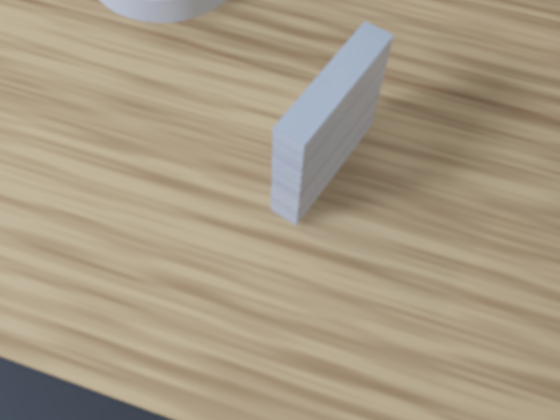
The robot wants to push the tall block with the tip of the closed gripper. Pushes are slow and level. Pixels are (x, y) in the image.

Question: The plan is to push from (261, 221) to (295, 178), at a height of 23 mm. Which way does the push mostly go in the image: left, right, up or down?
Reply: up

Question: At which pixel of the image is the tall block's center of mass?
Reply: (329, 126)

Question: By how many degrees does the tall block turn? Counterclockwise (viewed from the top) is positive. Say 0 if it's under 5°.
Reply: 0
